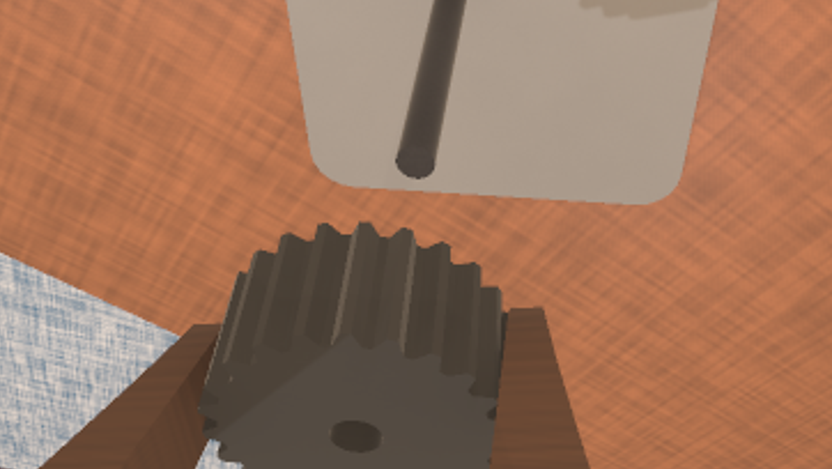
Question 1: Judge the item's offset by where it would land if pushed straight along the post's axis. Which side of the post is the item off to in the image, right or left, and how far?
Left, 1.0 mm

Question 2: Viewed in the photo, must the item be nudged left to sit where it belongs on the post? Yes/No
No

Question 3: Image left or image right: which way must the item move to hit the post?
Image right

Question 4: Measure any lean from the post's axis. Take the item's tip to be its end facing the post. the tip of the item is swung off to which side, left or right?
left
